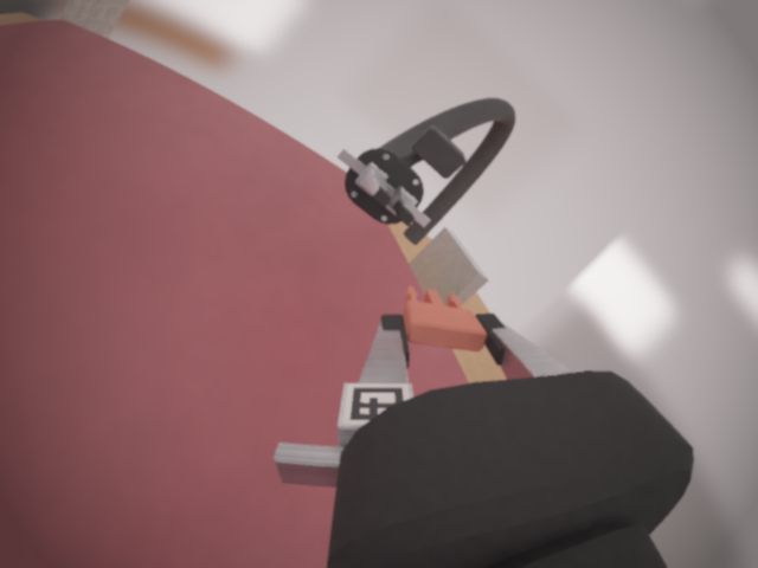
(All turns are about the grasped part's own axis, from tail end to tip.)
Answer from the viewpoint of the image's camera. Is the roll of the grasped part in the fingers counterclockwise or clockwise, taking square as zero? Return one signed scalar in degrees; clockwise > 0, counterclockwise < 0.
10
